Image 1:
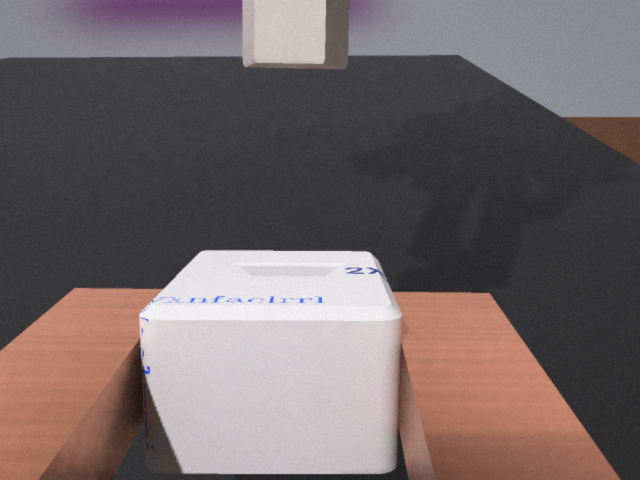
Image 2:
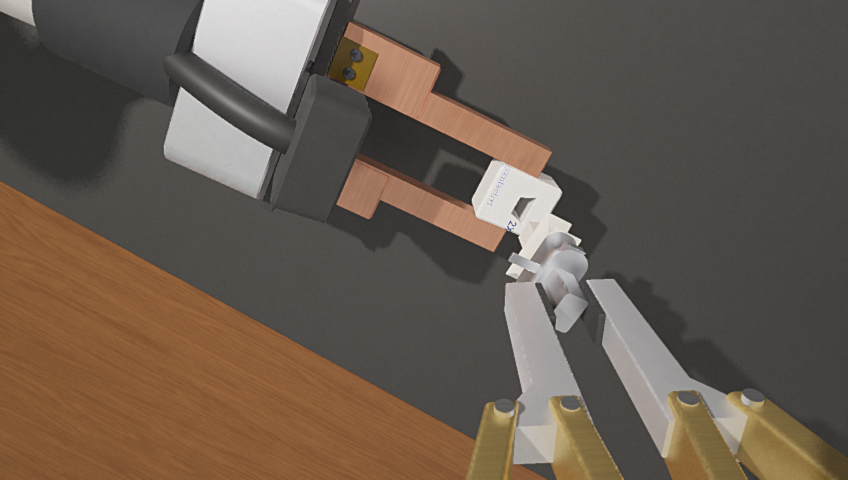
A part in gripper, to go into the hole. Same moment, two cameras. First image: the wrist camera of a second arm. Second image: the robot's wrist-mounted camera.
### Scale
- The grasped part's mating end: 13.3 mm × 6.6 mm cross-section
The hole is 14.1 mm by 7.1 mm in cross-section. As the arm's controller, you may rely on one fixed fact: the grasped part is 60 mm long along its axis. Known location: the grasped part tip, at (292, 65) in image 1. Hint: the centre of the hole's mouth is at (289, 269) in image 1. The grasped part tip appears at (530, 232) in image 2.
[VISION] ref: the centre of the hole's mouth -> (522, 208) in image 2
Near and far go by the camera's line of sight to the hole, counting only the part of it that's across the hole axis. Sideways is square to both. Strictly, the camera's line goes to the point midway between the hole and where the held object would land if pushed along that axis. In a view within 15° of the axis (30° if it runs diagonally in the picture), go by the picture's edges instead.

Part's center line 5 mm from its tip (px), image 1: (292, 22)
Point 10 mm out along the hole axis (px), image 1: (289, 192)
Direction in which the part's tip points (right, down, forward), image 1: [-0.02, 0.98, 0.17]
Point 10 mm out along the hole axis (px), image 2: (526, 217)
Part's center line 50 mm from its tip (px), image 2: (559, 297)
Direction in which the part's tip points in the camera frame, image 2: [-0.02, -0.44, 0.90]
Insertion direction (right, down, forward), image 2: [-0.03, -0.44, 0.90]
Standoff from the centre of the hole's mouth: 25.5 mm
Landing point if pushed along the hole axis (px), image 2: (518, 208)
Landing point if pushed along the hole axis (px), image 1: (292, 272)
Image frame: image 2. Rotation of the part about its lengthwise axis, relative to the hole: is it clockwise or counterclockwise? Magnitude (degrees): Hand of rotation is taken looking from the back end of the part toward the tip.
Clockwise, 3.2°
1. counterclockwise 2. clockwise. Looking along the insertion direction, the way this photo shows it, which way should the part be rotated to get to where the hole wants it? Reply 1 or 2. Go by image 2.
1
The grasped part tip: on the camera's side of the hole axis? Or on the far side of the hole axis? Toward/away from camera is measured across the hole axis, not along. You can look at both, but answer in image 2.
Camera's side
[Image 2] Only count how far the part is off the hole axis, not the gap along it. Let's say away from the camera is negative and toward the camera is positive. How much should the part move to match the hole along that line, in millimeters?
-1.0 mm
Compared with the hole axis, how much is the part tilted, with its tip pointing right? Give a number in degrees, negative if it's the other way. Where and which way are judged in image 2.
0.8
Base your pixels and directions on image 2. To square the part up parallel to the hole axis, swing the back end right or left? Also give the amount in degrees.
Right, 0.8°
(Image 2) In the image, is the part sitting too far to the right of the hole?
No
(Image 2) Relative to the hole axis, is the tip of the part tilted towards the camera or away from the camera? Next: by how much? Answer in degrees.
0.0°
